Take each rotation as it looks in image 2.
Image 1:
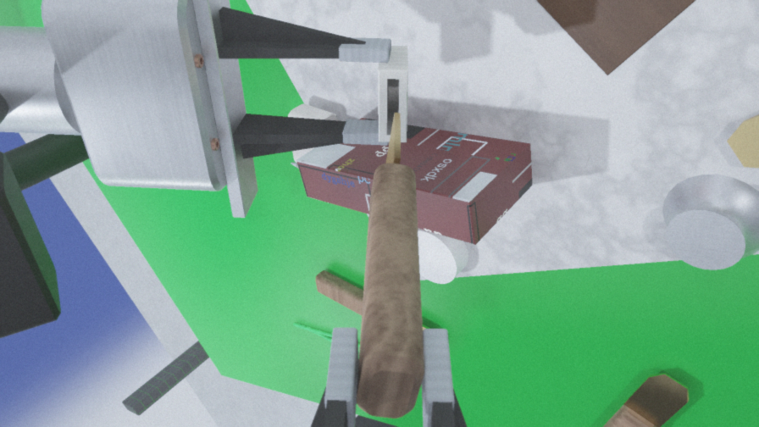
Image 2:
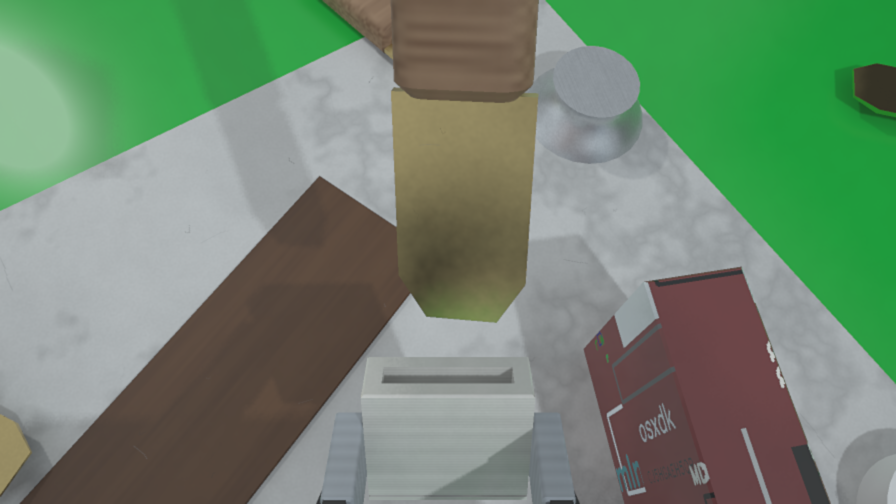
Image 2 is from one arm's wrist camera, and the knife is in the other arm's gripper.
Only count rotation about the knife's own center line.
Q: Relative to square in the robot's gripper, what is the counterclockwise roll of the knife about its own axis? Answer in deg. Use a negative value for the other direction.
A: -8
